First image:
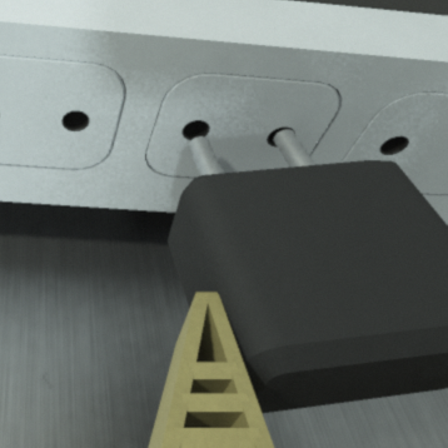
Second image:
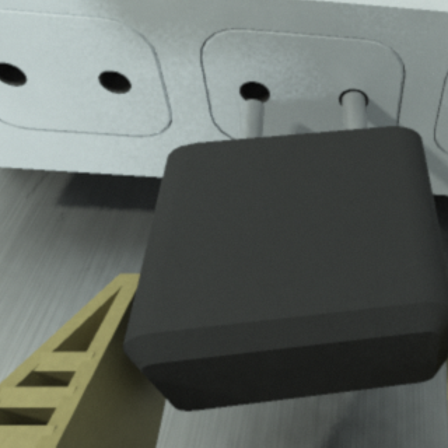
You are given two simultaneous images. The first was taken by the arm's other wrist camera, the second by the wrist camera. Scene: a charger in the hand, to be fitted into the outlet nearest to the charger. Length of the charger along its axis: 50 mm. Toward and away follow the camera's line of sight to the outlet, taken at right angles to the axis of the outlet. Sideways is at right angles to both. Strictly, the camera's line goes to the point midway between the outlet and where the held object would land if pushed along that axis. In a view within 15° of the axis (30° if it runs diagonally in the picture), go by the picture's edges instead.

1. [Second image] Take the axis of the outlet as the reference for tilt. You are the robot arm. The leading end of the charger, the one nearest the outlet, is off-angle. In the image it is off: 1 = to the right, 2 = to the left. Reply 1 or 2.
2
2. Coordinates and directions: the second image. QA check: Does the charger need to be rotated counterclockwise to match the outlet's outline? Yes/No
No
